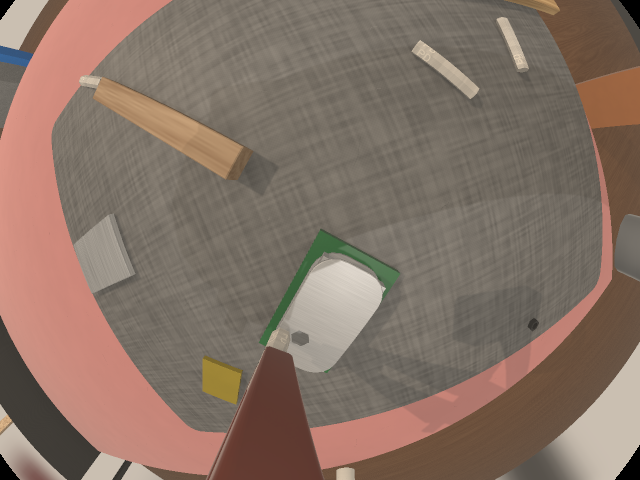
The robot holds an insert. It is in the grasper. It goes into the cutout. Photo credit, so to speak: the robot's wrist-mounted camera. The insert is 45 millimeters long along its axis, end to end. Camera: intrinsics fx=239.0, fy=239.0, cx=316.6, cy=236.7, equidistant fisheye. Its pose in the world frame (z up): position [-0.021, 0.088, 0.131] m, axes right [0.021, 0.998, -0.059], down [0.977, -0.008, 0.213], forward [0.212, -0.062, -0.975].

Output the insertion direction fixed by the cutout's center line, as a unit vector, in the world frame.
[0.00, 0.00, -1.00]
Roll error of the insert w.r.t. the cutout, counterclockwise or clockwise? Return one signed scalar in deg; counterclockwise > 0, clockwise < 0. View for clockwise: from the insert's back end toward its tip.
3
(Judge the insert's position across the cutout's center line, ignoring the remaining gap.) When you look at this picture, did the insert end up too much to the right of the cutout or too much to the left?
left
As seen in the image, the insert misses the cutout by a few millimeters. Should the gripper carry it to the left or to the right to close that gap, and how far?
To the right, 10.5 mm
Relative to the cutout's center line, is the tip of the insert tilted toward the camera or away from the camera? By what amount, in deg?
away, 1 degree
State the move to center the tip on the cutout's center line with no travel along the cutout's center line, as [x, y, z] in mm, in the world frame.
[5.0, 9.5, 0.0]
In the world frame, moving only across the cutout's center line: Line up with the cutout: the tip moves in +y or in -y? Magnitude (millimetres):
+y, 9.5 mm
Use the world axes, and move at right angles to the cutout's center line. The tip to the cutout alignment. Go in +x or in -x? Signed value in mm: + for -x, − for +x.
-5.0
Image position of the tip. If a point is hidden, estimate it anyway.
(281, 335)
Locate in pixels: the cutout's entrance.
(300, 338)
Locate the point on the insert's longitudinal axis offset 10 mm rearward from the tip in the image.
(277, 346)
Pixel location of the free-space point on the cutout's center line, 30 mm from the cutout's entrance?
(292, 374)
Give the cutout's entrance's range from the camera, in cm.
14.1 cm
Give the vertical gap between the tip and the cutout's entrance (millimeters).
4.8 mm
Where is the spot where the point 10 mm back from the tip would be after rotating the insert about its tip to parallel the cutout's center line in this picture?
(277, 346)
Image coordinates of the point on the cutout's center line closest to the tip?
(298, 343)
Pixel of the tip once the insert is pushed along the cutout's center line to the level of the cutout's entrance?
(283, 330)
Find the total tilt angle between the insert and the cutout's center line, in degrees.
1 degree
